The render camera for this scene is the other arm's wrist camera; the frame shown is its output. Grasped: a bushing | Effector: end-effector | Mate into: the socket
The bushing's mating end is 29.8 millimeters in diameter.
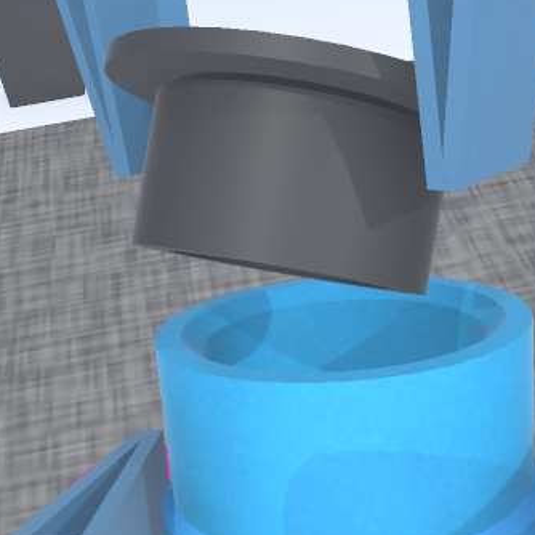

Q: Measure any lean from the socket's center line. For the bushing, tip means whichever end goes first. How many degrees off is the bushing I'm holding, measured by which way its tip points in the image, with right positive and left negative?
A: -14°
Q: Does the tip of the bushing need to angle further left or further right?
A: Further right
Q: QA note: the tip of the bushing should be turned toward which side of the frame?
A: Right
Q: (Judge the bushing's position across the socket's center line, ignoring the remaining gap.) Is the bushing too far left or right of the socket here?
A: left
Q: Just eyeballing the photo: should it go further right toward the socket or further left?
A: It should go further right.
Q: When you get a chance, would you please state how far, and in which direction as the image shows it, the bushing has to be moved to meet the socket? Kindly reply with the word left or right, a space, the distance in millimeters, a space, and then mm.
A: right 6 mm
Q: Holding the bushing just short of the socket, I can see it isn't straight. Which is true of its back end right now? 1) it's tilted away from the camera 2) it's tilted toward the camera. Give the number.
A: 1
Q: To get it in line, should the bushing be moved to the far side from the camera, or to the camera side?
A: To the far side from the camera, 7 mm.
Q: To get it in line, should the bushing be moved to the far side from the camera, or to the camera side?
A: To the far side from the camera, 7 mm.
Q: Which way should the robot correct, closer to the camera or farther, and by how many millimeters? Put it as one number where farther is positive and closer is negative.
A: +7 mm
